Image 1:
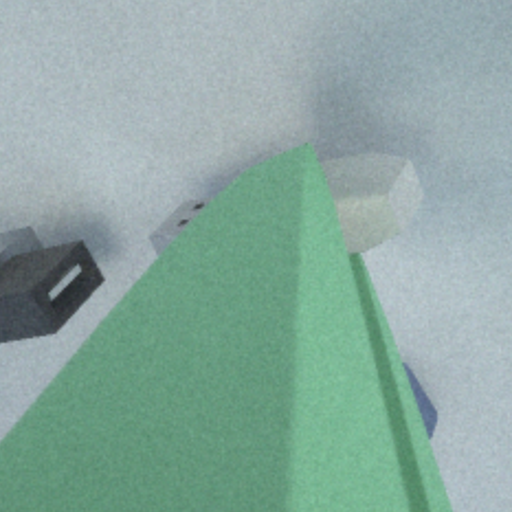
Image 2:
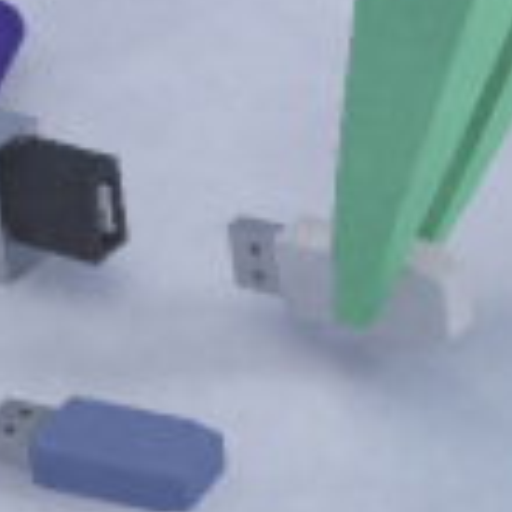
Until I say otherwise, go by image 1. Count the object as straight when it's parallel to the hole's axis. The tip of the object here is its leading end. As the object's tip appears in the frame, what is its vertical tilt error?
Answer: Tip tilted up

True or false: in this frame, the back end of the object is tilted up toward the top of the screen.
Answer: False

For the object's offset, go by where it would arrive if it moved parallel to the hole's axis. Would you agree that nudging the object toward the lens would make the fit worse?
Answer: No

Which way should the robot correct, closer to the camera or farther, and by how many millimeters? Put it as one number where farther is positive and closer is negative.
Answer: -1.7 mm

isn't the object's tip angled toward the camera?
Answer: no

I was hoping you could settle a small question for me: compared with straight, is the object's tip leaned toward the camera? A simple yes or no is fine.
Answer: No

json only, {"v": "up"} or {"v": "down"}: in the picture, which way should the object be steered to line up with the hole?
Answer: {"v": "down"}
